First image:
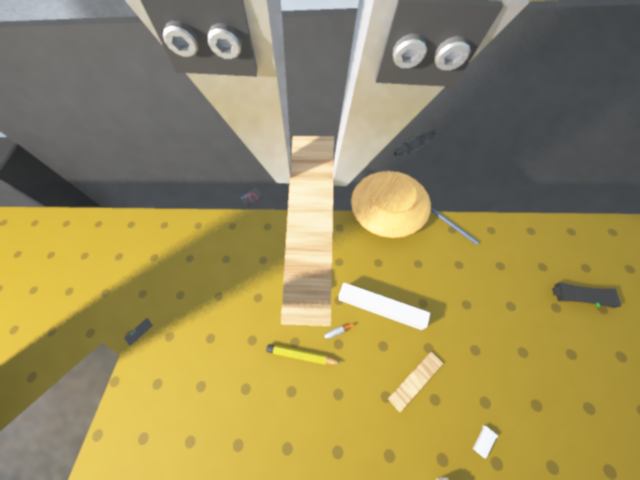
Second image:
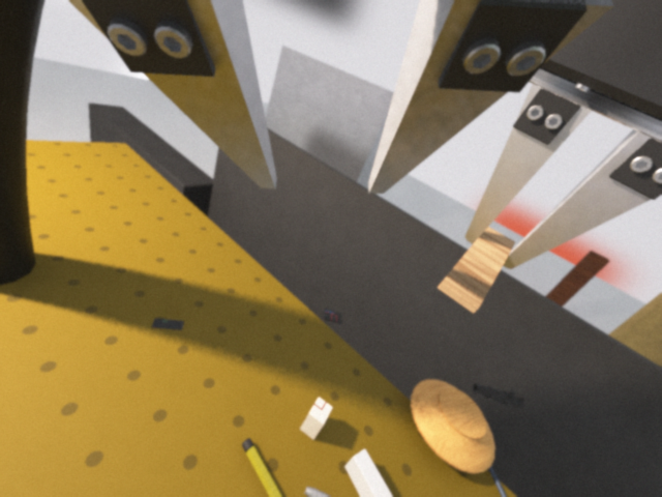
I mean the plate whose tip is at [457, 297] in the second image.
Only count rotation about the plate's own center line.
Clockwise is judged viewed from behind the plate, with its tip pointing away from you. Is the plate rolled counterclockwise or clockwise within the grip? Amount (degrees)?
clockwise, 5°

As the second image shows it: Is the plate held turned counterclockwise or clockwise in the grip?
counterclockwise

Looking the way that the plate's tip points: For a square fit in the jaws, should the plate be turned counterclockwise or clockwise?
counterclockwise
